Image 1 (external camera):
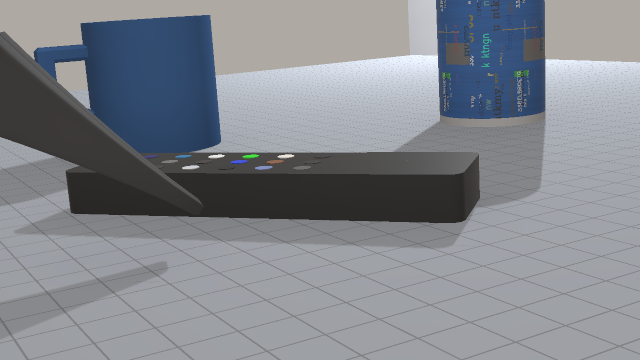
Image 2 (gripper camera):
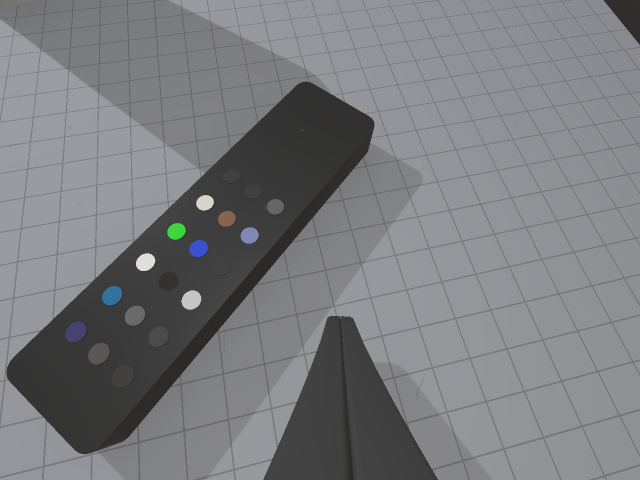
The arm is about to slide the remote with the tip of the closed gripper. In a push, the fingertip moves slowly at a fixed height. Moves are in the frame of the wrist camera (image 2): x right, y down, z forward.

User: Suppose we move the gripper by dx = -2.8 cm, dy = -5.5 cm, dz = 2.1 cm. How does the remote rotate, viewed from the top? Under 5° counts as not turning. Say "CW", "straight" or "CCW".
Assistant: CCW
